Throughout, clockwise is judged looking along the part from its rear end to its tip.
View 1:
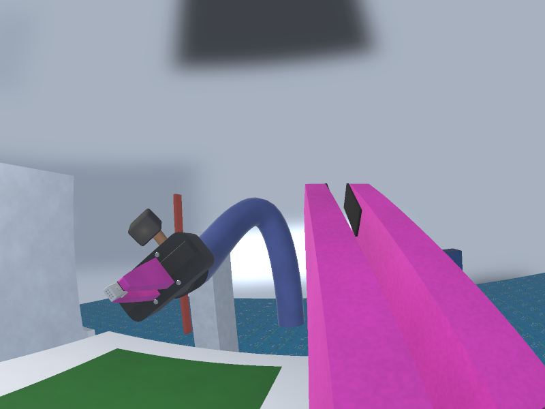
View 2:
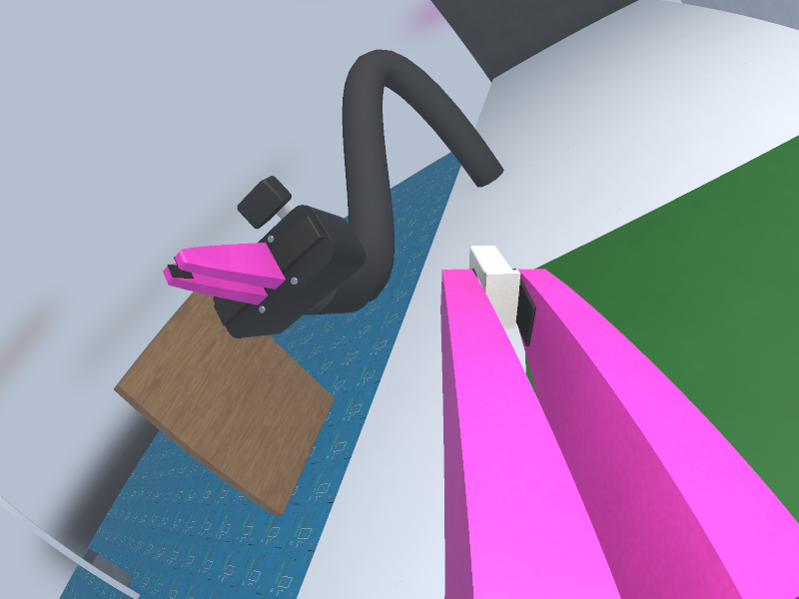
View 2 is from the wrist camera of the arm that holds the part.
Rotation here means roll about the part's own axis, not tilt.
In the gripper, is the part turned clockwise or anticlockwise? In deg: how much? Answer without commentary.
Anticlockwise, 1°
